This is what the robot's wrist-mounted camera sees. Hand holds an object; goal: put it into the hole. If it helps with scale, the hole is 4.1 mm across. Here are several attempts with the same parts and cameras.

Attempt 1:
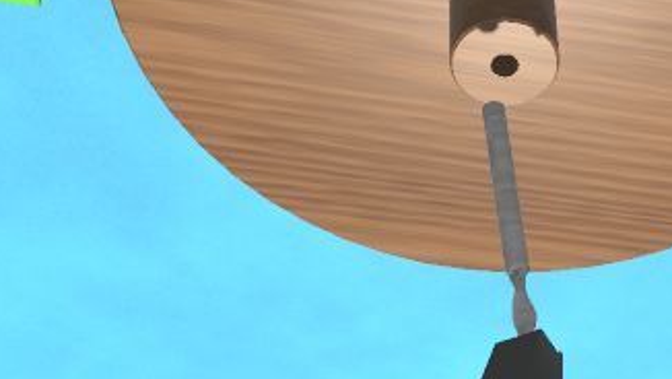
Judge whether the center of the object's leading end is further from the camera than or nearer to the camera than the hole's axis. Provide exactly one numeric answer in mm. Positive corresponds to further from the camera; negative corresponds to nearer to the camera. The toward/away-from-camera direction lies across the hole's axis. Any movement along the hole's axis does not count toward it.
-2.2
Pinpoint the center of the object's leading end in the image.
(492, 106)

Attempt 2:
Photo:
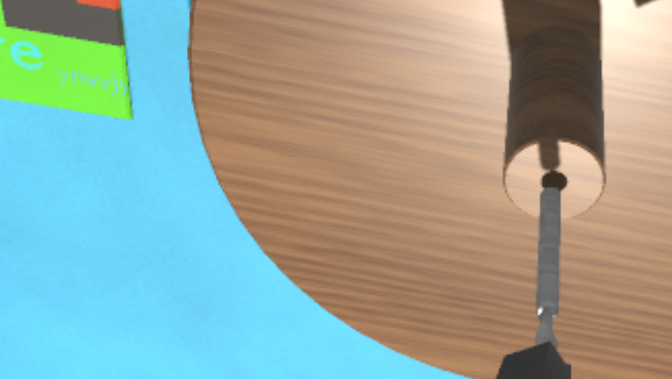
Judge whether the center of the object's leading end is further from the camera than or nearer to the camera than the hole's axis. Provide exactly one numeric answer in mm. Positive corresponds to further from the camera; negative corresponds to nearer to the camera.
-1.3
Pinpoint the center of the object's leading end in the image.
(550, 194)

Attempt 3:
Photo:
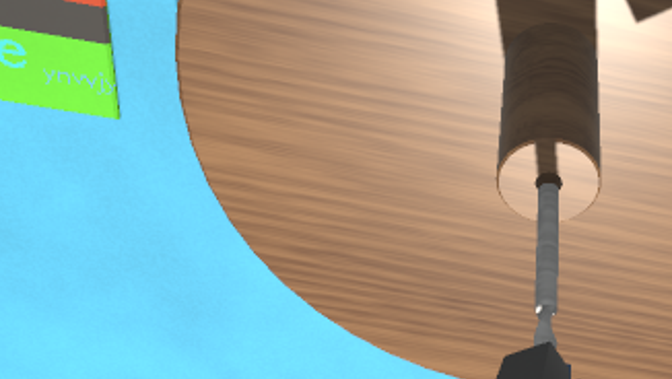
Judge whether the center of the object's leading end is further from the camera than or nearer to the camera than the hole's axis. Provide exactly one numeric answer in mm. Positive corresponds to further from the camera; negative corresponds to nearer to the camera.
0.0
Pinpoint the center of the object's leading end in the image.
(548, 189)

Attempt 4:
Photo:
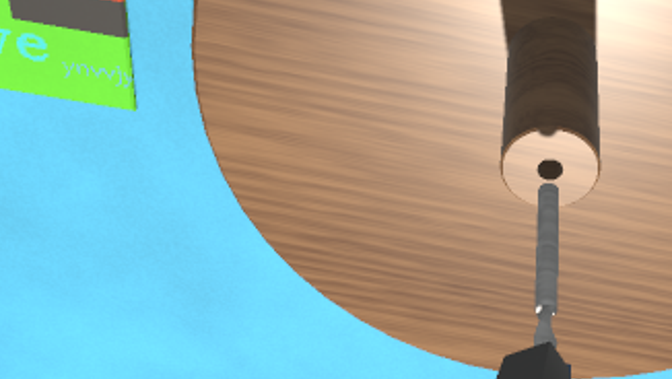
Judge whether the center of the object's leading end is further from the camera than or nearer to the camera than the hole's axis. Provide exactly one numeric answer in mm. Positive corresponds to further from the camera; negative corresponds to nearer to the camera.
-3.3
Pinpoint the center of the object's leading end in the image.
(548, 189)

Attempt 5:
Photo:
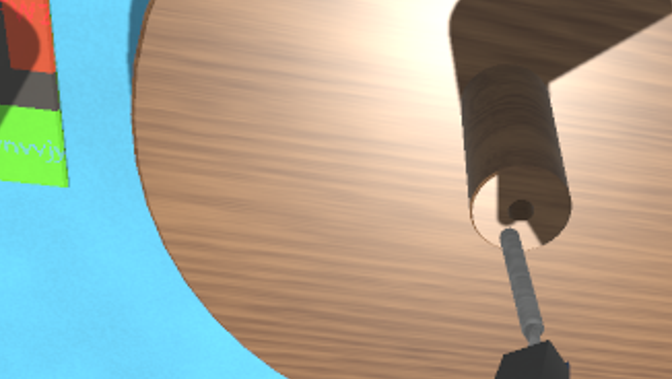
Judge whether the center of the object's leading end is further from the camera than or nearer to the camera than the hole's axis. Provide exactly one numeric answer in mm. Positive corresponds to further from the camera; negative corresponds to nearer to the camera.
2.4
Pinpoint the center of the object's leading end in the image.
(509, 235)

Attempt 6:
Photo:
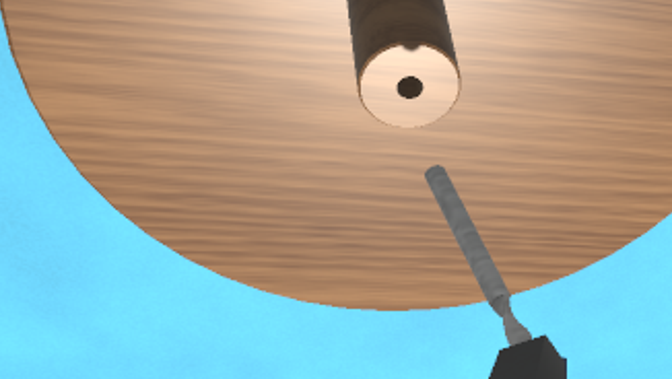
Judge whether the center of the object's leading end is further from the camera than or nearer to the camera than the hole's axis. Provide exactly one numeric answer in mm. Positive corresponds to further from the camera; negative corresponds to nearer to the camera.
1.0
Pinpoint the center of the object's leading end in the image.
(434, 172)

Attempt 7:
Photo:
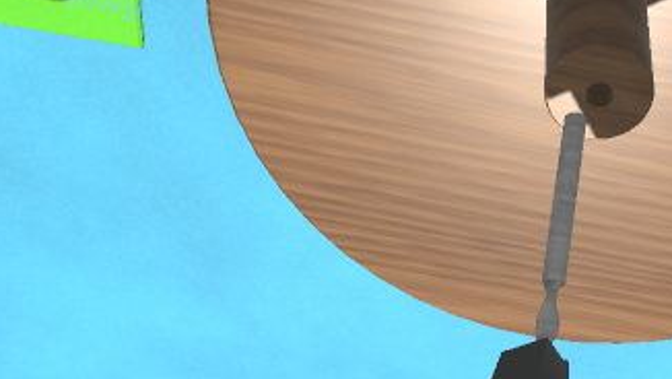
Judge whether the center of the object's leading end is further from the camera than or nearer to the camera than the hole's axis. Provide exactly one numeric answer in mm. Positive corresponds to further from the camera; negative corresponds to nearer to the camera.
-1.7
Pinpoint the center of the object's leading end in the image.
(575, 117)

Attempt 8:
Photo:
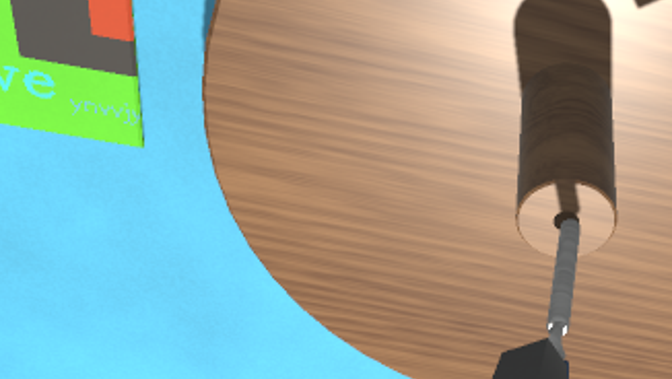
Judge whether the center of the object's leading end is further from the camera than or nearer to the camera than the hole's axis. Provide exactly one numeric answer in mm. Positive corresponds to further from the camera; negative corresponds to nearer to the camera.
-1.1
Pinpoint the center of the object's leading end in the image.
(570, 226)
